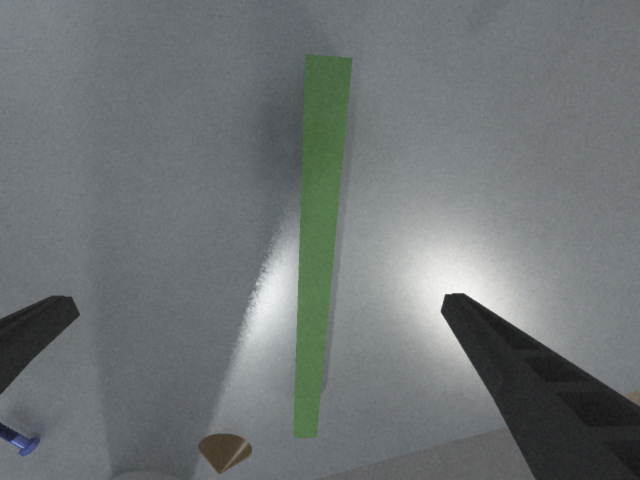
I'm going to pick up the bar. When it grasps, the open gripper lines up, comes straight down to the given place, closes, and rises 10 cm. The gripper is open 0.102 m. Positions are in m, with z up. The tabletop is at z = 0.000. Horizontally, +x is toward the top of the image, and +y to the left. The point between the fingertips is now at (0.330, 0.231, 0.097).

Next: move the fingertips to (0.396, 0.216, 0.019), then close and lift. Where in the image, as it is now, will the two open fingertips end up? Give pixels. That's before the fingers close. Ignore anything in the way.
(192, 59) and (431, 63)

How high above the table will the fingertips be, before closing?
0.019 m

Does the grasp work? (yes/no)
yes

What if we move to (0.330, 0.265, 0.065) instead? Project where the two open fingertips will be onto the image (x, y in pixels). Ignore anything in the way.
(47, 251) and (319, 250)

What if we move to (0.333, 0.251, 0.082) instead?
(45, 267) and (363, 266)

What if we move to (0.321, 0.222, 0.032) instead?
(199, 233) and (403, 233)

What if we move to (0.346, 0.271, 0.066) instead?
(8, 211) and (303, 211)

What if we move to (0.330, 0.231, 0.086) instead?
(103, 282) and (427, 280)

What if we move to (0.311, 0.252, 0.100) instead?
(23, 362) and (366, 357)
